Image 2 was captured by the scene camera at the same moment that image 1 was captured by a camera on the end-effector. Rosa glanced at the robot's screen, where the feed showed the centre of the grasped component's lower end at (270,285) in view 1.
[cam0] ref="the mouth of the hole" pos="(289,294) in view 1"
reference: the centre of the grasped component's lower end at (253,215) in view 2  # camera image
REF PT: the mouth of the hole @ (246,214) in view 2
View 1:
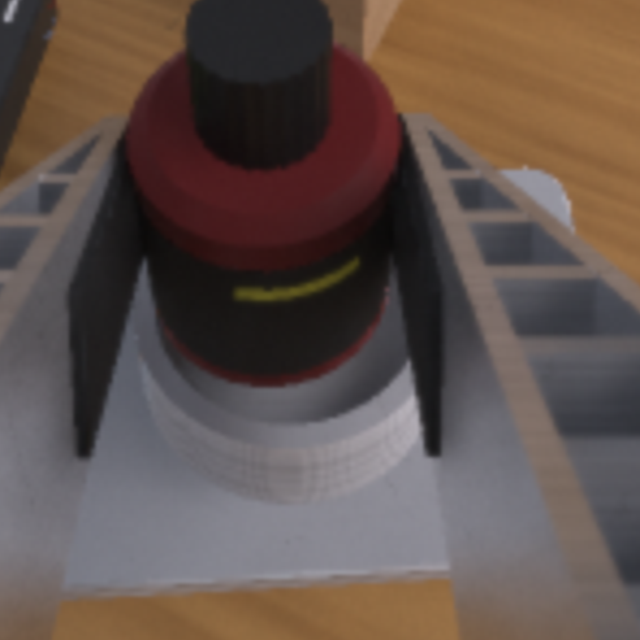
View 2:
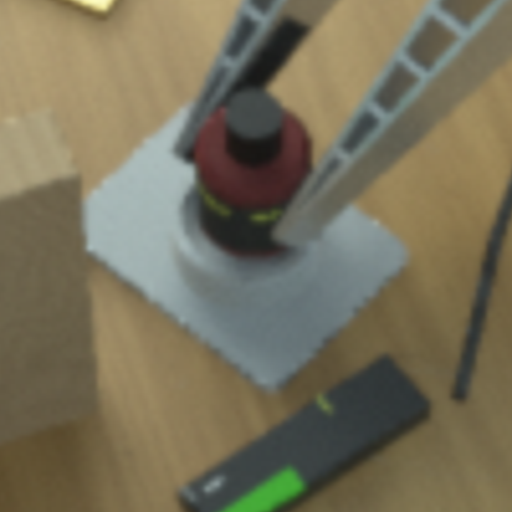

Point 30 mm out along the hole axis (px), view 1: (284,122)
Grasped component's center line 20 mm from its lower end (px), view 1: (265,175)
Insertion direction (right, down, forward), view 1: [0.02, 0.70, 0.72]
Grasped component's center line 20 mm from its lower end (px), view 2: (253,167)
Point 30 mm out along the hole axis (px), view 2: (247,141)
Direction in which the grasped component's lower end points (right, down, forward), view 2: [0.04, 0.48, 0.87]
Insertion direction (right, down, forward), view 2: [0.04, 0.48, 0.87]
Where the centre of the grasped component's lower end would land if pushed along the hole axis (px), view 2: (253,220)
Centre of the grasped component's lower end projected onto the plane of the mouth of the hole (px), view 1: (270,295)
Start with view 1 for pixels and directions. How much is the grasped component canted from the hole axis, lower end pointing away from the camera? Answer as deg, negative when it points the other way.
0
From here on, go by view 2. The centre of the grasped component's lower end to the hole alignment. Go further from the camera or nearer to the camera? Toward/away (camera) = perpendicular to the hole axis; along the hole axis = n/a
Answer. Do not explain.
Further
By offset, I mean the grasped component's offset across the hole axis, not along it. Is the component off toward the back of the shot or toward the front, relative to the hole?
Toward the front
